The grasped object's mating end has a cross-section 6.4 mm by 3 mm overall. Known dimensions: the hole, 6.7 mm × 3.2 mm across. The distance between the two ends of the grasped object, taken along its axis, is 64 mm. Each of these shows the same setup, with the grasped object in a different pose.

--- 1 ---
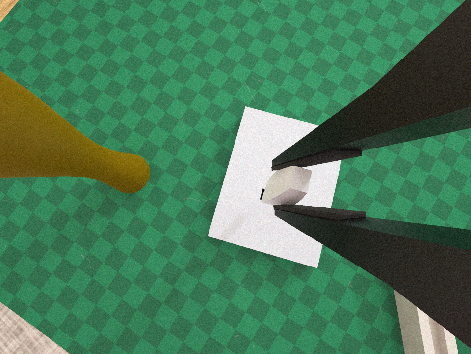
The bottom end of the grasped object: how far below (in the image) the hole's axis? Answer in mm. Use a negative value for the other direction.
2
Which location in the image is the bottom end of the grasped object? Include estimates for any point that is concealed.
(264, 197)
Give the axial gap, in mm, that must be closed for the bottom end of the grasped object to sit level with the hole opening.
Can't tell exactly from nearly end-on: about 0 to 13 mm. A look from the side would settle it.

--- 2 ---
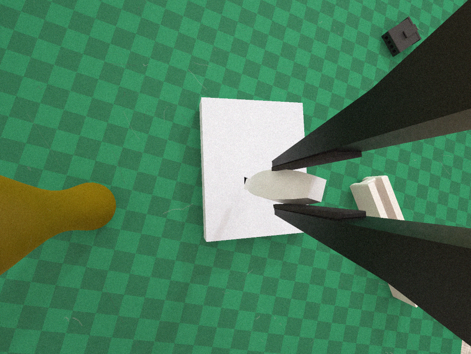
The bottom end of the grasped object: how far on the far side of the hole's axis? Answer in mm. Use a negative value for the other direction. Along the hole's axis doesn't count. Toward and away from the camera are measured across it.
-3
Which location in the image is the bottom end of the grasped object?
(246, 184)
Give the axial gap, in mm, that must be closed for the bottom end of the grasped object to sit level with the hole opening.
9 mm

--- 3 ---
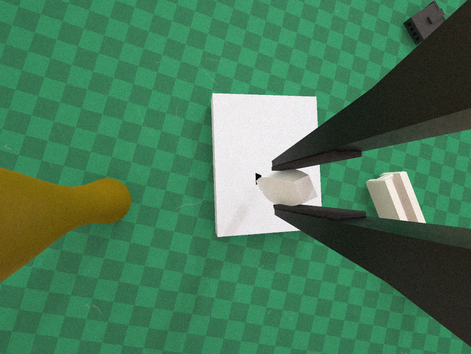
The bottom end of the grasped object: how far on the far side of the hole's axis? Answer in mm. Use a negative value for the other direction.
-2
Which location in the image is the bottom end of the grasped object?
(259, 184)
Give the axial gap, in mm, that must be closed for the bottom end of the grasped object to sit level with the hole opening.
7 mm

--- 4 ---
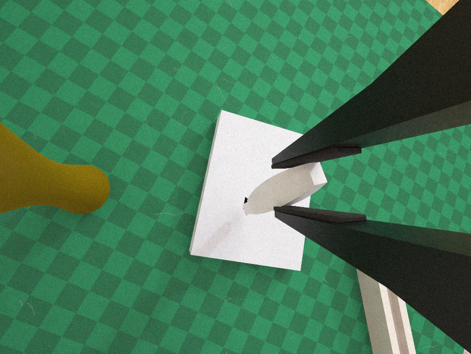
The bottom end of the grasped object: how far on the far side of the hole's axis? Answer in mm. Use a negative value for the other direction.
-3
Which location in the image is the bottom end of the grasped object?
(245, 210)
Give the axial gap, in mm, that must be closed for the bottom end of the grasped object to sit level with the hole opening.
6 mm

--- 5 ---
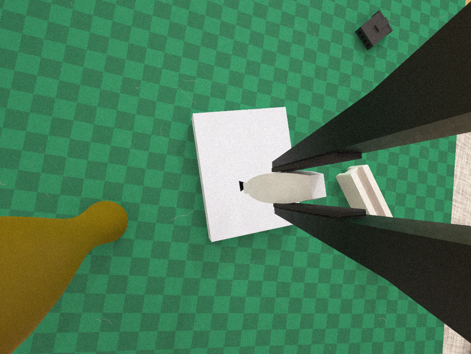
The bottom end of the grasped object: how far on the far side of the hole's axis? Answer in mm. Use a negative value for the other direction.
-5
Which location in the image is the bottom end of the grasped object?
(245, 187)
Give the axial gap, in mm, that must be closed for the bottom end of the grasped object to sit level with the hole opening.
26 mm
